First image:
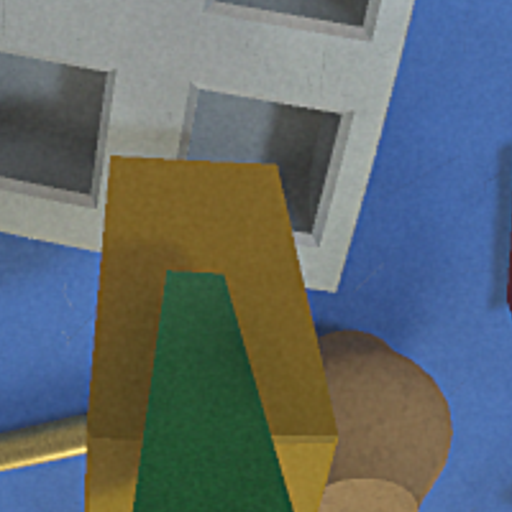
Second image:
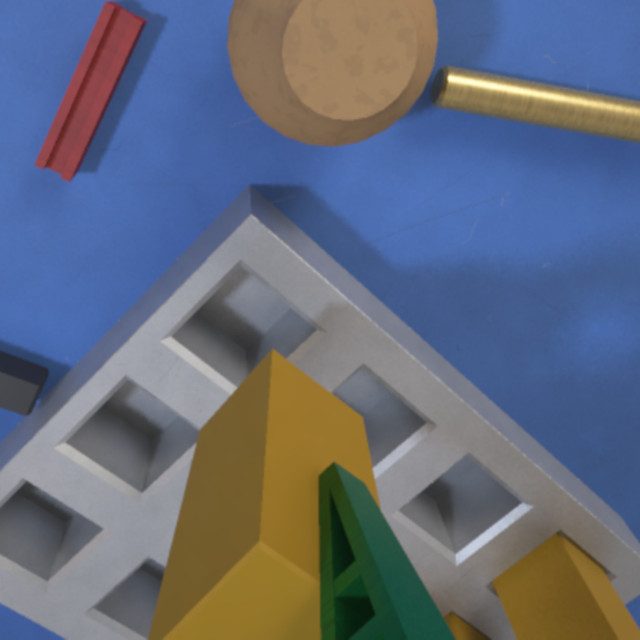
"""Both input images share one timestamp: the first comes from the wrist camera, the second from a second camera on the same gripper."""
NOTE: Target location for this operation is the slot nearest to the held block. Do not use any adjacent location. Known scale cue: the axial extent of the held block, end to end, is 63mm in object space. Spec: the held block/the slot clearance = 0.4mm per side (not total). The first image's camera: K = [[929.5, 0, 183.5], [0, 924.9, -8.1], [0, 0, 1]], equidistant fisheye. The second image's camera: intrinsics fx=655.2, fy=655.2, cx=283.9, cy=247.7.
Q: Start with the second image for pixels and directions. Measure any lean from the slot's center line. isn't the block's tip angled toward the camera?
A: no
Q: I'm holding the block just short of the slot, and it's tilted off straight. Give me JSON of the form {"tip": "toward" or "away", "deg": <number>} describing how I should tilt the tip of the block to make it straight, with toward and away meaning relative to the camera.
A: {"tip": "toward", "deg": 5}
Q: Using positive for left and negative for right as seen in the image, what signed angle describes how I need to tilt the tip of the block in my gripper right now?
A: 4°
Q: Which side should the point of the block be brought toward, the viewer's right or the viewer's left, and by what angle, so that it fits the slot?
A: The viewer's left, 4°
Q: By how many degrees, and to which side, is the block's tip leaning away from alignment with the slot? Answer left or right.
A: 4 degrees, right
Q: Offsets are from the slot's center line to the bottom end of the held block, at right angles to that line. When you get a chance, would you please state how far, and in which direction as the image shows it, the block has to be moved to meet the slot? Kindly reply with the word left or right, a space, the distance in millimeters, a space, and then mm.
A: left 8 mm
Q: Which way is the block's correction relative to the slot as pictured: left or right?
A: Left
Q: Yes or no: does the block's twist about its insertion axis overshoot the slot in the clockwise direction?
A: No
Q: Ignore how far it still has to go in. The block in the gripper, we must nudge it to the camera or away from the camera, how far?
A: To the camera, 9 mm.
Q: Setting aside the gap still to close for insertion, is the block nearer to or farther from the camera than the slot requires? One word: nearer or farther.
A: farther
